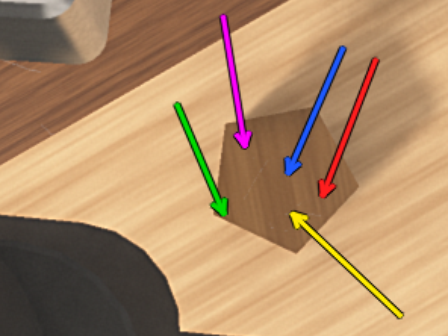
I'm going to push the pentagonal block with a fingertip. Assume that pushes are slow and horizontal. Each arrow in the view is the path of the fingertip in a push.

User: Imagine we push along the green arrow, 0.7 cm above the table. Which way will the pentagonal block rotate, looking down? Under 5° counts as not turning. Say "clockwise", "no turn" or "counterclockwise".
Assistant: counterclockwise
